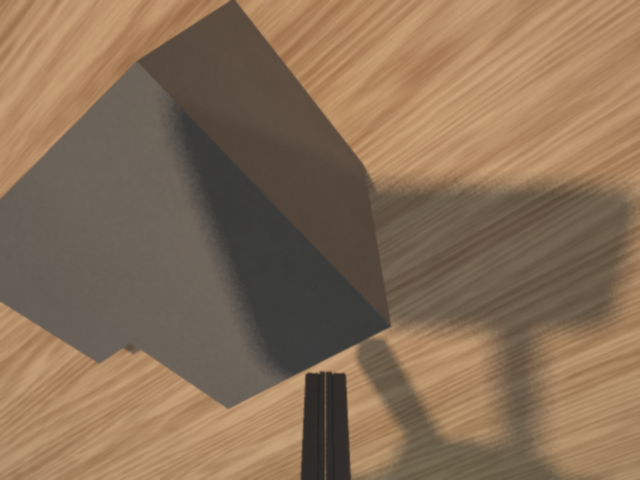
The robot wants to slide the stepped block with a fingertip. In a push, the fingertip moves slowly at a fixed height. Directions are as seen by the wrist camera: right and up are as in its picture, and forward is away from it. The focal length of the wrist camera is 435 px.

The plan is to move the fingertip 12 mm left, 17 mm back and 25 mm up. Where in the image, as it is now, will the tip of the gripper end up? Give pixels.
(267, 293)

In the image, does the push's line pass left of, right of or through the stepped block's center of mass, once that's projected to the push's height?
Right of it

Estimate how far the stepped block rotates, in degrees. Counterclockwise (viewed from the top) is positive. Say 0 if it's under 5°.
11

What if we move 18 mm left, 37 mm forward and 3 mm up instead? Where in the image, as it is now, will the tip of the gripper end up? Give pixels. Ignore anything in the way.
(268, 339)

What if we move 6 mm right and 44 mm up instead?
(351, 204)

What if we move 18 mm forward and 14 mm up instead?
(324, 316)
